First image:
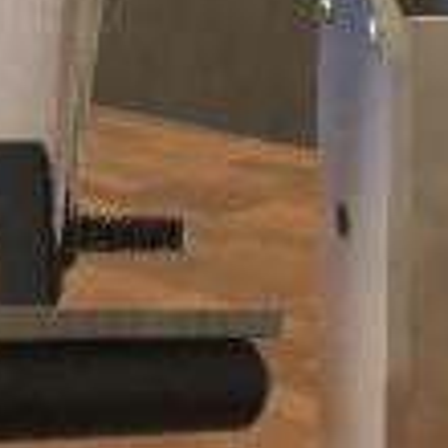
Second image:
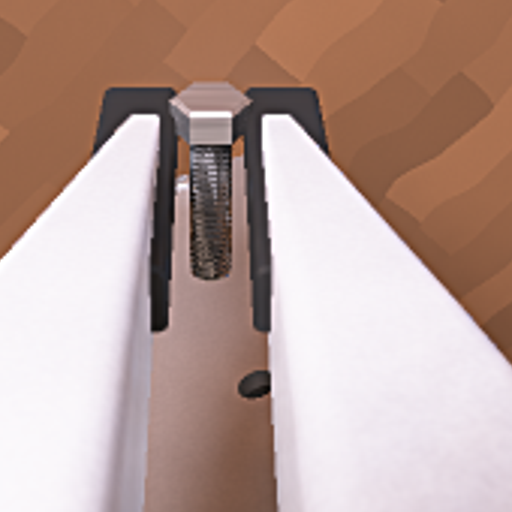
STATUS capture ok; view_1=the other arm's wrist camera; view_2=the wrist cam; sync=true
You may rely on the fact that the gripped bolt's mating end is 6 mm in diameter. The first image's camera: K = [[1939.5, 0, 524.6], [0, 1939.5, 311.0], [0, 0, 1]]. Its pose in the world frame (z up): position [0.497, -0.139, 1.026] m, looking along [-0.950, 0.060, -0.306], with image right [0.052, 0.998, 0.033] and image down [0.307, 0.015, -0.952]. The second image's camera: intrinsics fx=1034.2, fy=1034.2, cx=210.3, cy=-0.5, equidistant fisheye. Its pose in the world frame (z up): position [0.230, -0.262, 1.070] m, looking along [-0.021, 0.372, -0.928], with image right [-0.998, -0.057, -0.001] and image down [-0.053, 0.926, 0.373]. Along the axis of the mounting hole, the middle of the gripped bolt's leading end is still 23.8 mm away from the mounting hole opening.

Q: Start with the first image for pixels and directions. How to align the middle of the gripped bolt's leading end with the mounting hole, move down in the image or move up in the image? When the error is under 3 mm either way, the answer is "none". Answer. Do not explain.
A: none
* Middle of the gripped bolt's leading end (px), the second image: [210, 270]
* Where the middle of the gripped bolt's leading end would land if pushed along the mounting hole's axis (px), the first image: [342, 221]
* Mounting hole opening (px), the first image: [342, 221]
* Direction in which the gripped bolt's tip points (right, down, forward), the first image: [0.99, 0.00, 0.11]
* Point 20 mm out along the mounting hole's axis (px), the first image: [211, 231]
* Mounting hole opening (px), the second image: [256, 384]
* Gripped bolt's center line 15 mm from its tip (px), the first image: [80, 233]
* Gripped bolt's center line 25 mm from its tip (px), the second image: [210, 118]
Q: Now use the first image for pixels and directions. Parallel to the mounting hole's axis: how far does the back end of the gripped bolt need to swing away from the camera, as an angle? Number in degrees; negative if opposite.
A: -17
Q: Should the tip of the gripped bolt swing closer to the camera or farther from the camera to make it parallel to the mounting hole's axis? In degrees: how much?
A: Farther, 17°
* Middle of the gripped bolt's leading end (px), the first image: [185, 234]
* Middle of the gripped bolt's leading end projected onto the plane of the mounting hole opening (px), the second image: [257, 383]
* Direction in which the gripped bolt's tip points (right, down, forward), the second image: [0.00, 0.93, 0.38]
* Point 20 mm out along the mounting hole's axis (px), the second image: [217, 290]
